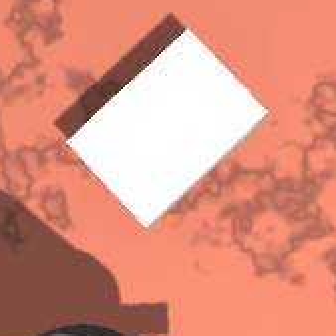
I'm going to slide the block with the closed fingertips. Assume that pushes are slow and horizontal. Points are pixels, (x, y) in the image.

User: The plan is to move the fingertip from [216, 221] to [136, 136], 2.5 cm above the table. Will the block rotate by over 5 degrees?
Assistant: Yes.
